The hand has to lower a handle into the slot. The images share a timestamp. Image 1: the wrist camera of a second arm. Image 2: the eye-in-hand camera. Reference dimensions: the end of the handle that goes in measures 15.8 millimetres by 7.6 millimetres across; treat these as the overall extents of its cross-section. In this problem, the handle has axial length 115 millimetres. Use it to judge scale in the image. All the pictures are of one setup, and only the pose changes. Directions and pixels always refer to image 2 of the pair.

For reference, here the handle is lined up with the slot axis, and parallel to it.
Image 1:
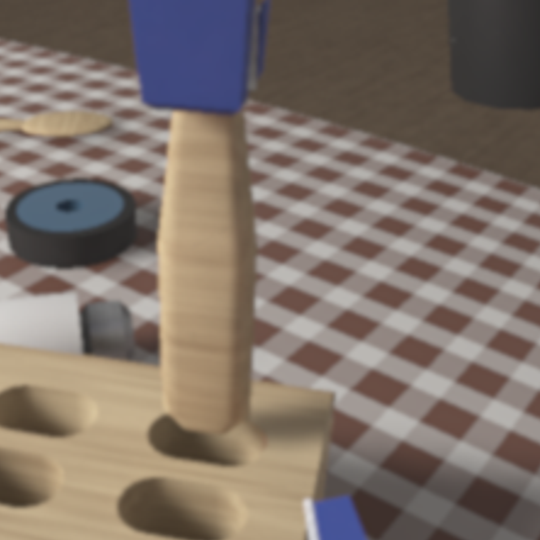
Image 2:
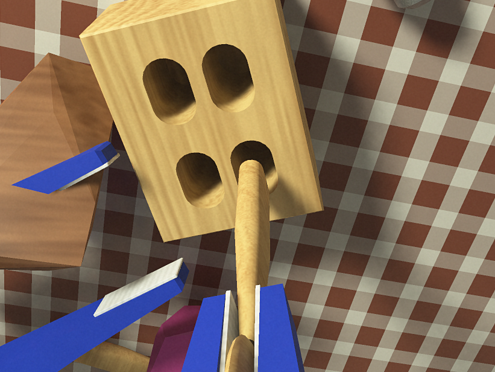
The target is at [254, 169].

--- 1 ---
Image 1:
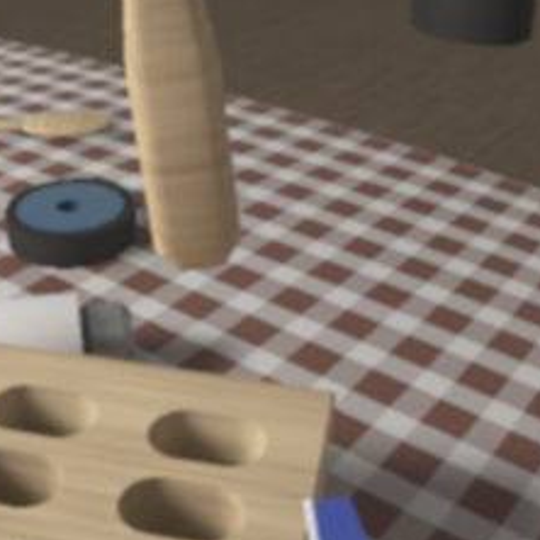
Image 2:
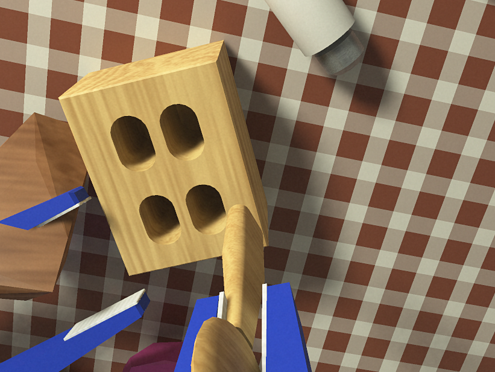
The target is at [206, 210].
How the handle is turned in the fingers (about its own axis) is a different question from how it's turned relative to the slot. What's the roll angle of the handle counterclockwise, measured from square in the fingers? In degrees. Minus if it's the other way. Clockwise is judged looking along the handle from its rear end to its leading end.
17
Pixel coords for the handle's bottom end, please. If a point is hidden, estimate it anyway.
[245, 221]

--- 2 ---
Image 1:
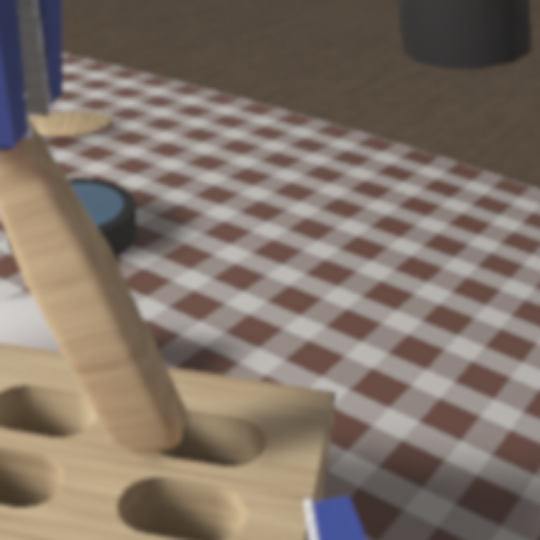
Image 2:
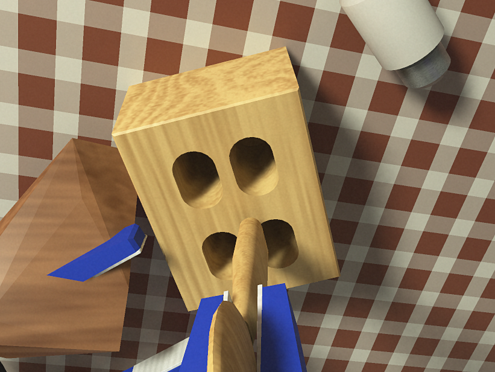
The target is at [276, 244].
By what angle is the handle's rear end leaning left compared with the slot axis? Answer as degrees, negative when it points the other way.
3
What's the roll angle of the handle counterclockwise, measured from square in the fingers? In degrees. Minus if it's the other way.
1
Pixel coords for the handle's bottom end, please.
[254, 236]

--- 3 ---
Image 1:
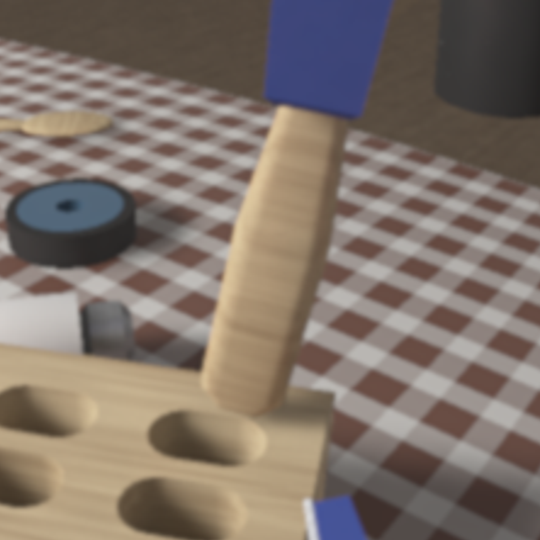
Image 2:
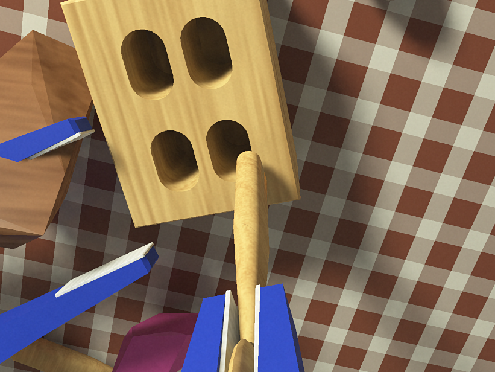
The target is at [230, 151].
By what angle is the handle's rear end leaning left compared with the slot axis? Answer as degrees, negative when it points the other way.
-4
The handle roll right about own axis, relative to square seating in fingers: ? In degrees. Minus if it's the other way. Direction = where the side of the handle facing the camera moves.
0
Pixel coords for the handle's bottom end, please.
[252, 165]

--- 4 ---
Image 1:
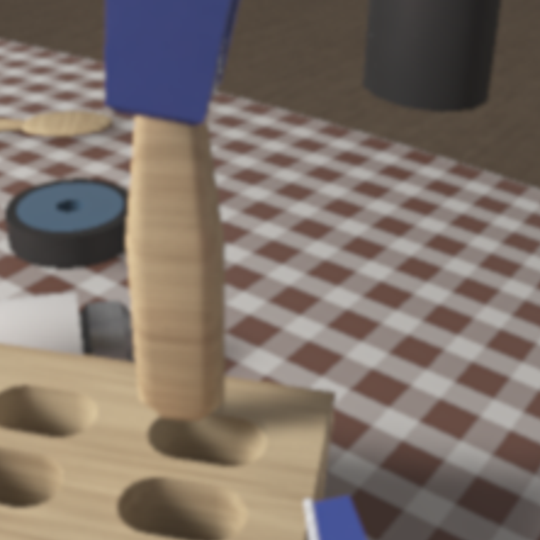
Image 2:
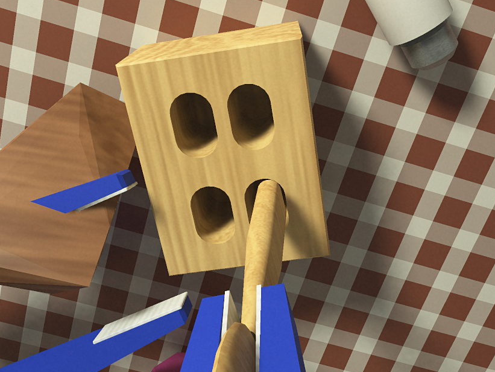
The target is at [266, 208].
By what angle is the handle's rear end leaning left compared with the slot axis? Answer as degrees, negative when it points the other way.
3
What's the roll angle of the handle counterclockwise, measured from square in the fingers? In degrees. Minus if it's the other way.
0
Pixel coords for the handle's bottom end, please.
[272, 196]
